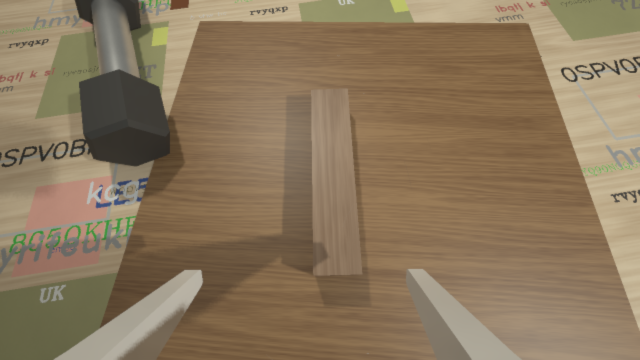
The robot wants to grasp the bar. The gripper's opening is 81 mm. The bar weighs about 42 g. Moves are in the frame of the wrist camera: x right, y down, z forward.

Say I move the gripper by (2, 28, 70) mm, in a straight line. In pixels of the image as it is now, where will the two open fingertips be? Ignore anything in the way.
(253, 278) and (373, 277)

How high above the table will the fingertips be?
-17 mm

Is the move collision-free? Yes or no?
No
